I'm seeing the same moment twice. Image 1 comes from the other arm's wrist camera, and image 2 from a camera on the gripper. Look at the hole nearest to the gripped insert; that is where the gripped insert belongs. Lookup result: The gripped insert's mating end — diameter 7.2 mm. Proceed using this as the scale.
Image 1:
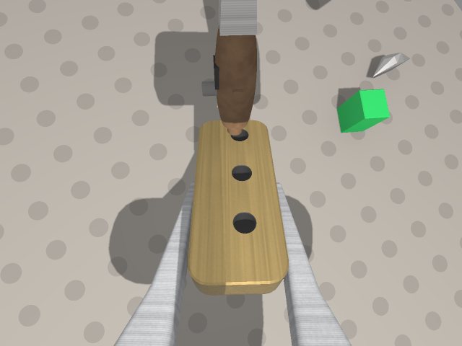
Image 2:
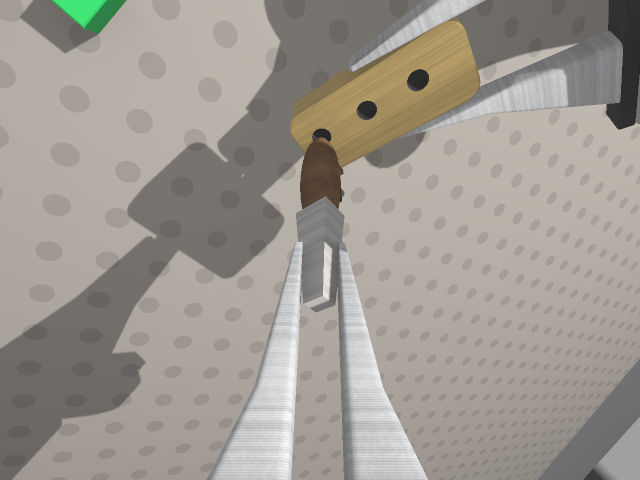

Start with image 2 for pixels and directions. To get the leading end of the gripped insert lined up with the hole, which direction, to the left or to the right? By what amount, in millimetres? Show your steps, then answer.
Leading end at (320, 144), hole at (321, 137)
Gap along the axis ≈ 1.0 mm
Pushed straight in, it lands at (320, 143)
Its miss has a component of 0.8 px to the left
Scale that way ≈ 2.2 px/mm
Offset = 0.8 / 2.2 = 0.4 mm
Final answer: right, 0.4 mm

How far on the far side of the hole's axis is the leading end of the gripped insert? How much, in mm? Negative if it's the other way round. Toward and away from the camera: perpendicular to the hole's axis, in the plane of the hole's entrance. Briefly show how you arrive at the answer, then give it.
Image 2: leading end at (320, 144), hole at (321, 137)
Image 1: leading end at (234, 130), hole at (239, 134)
Let g be the gap along the axis, d the offset away from image 2's camera, and s the offset to the right in image 2
s ≈ -0.4 mm
In image 2 it looks 3.1 mm out along the axis: 0.51 g + 0.86 d = 3.1
In image 1 it looks -2.4 mm across the axis (right is positive): -0.87 d - 0.5 s = -2.4
Solving: g = 1.0 mm, d = 3.0 mm
Final answer: 3.0
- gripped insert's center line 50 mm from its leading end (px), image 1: (236, 14)
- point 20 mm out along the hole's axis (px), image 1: (241, 99)
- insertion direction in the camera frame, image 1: [-0.01, 0.61, 0.79]
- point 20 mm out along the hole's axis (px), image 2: (321, 163)
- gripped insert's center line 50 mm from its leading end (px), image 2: (320, 221)
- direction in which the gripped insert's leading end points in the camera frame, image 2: [0.00, -0.73, 0.68]
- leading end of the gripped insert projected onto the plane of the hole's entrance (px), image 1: (234, 132)

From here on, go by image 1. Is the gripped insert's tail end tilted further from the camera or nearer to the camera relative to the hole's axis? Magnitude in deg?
0°

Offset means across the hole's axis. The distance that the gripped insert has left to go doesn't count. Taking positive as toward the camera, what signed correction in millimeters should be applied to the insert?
+1.8 mm

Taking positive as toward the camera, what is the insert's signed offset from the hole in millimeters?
-1.8 mm
